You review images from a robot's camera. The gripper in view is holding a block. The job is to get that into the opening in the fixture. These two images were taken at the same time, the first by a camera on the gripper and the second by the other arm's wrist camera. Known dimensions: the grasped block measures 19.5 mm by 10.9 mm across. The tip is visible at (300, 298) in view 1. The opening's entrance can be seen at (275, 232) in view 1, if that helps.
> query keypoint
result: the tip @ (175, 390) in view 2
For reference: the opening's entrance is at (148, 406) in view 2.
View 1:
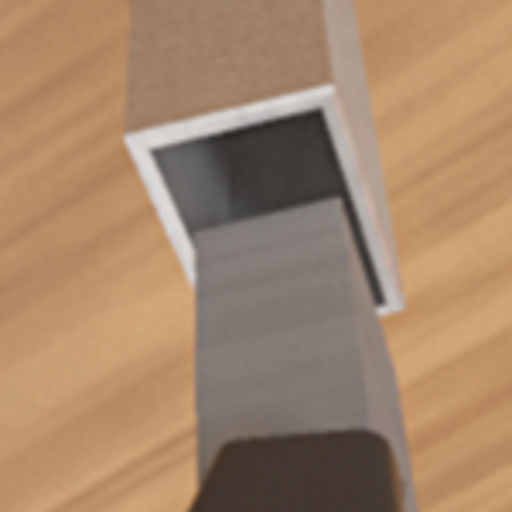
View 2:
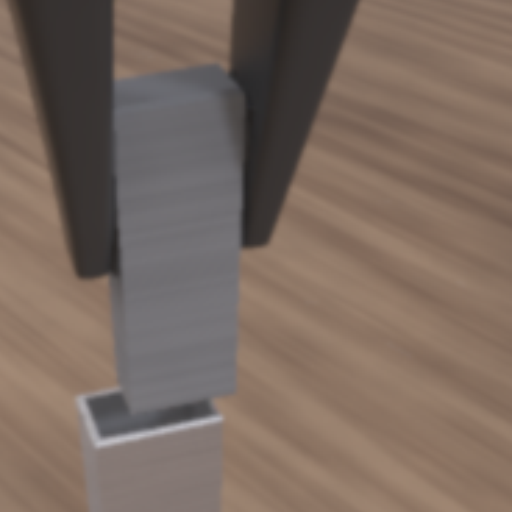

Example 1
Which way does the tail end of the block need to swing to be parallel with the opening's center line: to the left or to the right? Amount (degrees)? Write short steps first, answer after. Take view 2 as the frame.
Tip at (175, 390)
50 mm back along its center line: (168, 103)
If it were straight, that would be at (168, 103)
The difference has a component of 0.0 px to the left
At about 6.89 px/mm, that's 0.0 / 6.89 = 0.0 mm
Its tail end leans asin(0.0 / 50) = 0° that way
Final answer: 0°
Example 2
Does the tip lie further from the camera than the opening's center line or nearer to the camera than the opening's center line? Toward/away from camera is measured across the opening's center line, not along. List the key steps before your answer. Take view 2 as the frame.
View 2: tip at (175, 390), opening at (148, 406)
View 1: tip at (300, 298), opening at (275, 232)
Let g be the gap along the axis, d the offset away from view 2's camera, and s the offset to the right in view 2
s ≈ 5.2 mm
In view 2 it looks 2.6 mm out along the axis: 0.8 g + 0.6 d - 0.01 s = 2.6
In view 1 it looks 1.4 mm across the axis (right is positive): 1.0 d - 0.05 s = 1.4
Solving: g = 2.1 mm, d = 1.7 mm
Final answer: further
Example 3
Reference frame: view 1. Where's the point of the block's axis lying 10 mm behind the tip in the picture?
(308, 394)
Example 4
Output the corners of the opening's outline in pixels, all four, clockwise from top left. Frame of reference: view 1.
(147, 148), (322, 105), (388, 305), (234, 344)
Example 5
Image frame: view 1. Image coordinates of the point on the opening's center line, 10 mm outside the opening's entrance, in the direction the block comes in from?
(283, 325)
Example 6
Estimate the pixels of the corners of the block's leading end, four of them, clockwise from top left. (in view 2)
(121, 385), (214, 366), (230, 395), (134, 415)
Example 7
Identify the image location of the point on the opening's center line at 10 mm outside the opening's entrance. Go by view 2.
(145, 359)
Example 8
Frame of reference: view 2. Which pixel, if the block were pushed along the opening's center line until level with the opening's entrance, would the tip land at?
(175, 399)
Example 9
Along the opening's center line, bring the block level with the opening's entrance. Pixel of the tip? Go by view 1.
(298, 279)
